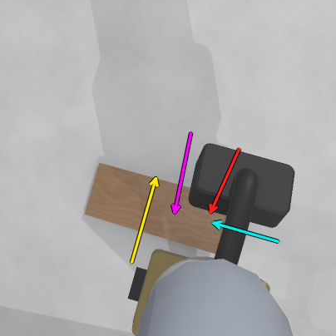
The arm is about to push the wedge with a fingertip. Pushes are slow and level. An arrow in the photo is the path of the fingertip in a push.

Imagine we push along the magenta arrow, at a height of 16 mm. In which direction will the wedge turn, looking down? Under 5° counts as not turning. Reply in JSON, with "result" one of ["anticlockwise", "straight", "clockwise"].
{"result": "straight"}
